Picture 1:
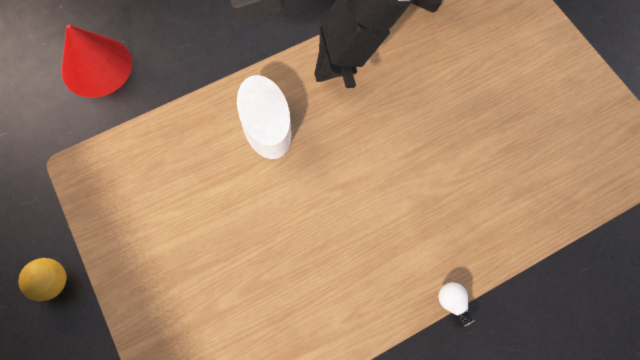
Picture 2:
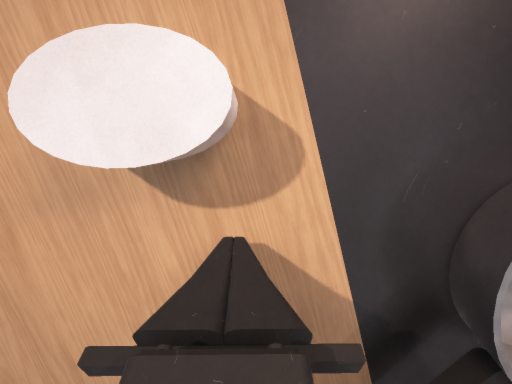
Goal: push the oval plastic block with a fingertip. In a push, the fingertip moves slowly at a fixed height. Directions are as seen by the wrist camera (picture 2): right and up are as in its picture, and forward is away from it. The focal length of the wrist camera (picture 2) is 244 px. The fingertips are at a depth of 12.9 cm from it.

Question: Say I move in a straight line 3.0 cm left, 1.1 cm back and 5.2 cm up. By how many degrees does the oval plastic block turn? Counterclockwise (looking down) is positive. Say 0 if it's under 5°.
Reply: 0
